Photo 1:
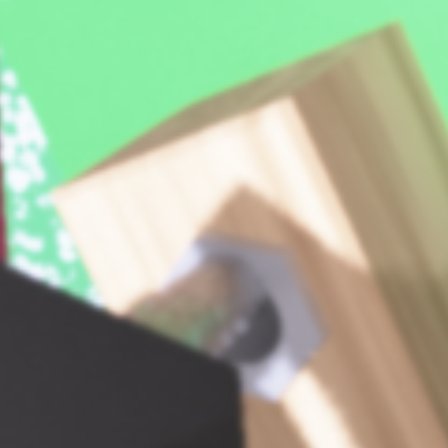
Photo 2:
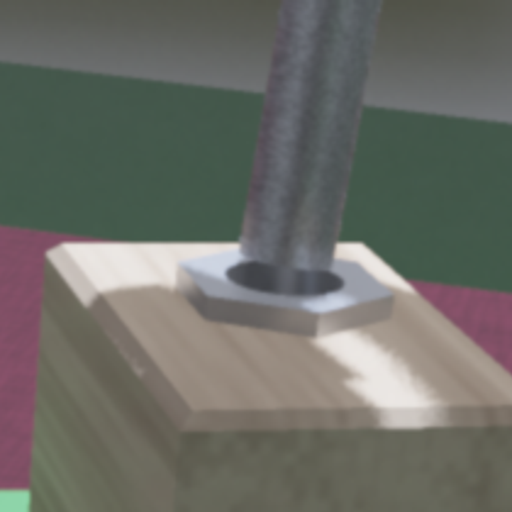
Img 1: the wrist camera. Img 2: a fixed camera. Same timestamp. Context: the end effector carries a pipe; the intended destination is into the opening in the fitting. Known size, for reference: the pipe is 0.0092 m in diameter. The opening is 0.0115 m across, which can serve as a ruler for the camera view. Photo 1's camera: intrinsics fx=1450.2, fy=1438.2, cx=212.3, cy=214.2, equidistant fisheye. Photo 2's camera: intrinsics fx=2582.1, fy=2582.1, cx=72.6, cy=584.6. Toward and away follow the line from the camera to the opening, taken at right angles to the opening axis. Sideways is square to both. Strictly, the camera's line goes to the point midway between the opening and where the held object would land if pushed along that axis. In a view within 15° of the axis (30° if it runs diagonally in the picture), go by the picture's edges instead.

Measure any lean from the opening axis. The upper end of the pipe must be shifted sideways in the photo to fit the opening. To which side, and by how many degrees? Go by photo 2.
Left, 4.1°
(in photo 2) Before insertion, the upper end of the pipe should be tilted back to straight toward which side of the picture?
Left
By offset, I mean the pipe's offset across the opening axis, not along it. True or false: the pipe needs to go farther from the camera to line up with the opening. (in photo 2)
False
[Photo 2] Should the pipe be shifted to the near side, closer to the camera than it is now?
Yes
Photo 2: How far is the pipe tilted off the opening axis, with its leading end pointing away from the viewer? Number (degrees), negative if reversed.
-6.6
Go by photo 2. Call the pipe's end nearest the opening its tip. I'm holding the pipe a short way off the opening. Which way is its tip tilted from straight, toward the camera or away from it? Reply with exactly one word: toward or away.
toward
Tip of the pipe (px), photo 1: (226, 292)
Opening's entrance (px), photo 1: (234, 319)
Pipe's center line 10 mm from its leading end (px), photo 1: (190, 320)
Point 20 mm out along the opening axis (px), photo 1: (151, 401)
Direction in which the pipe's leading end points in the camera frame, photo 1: [0.38, -0.25, 0.89]
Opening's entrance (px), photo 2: (284, 277)
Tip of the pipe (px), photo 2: (285, 259)
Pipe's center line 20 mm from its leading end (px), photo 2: (322, 50)
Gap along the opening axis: 0.8 mm
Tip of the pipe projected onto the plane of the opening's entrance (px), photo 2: (284, 266)
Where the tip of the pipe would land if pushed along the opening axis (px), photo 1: (229, 289)
